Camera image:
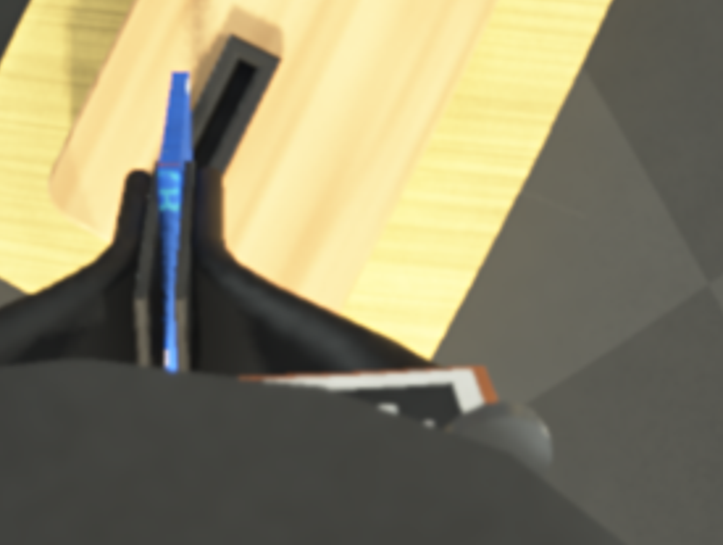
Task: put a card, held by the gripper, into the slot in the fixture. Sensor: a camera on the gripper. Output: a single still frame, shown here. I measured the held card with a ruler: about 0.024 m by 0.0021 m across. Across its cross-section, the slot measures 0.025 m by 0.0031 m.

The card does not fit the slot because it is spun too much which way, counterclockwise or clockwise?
counterclockwise
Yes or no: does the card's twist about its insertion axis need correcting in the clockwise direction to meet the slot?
Yes
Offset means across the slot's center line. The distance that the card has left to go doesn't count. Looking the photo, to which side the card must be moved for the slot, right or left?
Right
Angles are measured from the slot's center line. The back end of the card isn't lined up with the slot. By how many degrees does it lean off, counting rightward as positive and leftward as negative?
+6°
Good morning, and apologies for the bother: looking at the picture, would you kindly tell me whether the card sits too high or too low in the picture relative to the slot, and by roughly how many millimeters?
Too low, by 1.2 mm
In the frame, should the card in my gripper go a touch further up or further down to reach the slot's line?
up
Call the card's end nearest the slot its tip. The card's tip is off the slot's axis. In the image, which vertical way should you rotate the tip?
Down
